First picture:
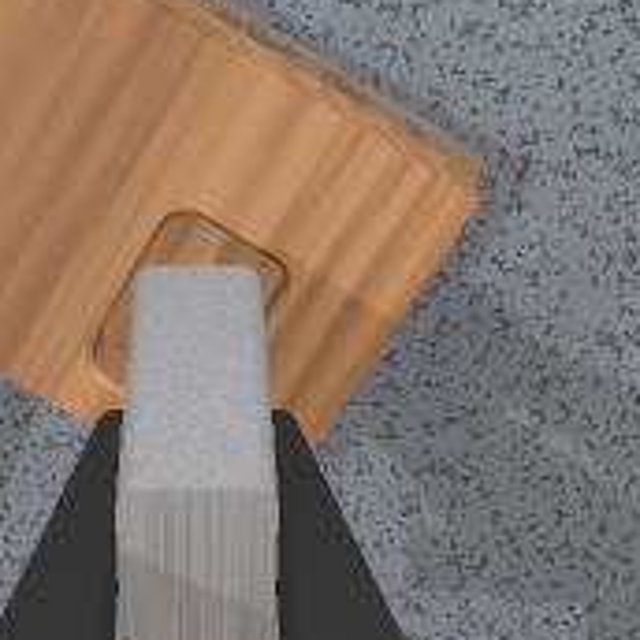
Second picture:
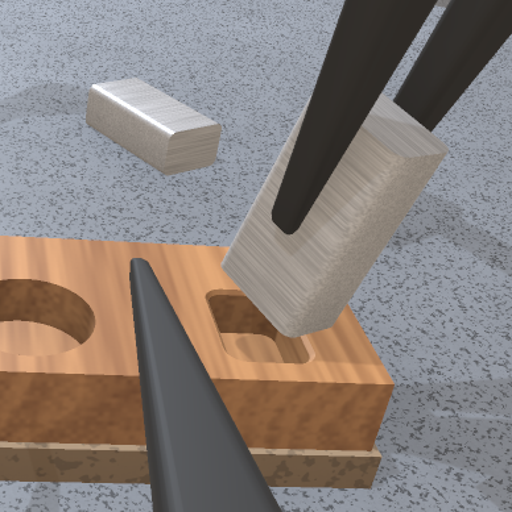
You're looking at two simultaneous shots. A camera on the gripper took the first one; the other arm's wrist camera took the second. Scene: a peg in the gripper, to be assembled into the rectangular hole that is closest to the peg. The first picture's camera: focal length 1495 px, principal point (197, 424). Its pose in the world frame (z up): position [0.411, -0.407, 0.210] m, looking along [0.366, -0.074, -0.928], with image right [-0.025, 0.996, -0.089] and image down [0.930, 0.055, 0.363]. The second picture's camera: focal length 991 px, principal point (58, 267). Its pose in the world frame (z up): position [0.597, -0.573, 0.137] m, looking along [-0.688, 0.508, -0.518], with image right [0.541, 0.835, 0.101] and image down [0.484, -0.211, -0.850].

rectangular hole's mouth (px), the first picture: (186, 322)
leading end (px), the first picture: (197, 349)
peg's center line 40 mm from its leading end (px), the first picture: (197, 538)
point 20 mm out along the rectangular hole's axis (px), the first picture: (171, 369)
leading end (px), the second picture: (276, 293)
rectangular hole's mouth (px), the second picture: (258, 324)
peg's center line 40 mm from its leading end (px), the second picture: (363, 148)
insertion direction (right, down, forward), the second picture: [-0.10, 0.85, 0.52]
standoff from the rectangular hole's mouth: 8.4 mm
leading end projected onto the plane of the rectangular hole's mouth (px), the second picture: (268, 324)
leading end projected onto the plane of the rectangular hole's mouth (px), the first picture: (202, 329)
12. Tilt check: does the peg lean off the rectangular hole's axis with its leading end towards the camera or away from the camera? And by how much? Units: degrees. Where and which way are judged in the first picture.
towards, 11 deg
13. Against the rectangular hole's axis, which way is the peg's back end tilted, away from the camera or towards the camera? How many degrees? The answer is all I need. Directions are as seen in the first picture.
away, 11 deg
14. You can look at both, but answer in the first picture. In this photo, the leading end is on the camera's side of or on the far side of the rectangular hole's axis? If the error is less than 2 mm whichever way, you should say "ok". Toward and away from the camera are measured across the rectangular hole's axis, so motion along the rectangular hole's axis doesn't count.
ok
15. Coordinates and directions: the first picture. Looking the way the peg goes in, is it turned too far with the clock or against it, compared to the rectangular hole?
Against it
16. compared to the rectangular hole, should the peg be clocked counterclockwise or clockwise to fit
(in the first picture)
clockwise
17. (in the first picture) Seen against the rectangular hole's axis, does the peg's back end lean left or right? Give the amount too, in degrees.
right, 8 deg
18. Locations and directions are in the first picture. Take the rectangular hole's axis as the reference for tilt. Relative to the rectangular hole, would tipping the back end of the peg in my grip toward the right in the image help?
No
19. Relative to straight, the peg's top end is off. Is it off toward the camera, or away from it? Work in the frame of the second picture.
toward
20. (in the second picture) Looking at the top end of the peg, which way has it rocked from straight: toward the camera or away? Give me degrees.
Toward the camera, 4°
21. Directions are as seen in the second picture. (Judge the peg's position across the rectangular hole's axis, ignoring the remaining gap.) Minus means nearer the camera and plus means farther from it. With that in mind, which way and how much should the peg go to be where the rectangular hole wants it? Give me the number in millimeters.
-1.1 mm
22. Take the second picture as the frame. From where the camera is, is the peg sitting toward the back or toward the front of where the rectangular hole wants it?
back
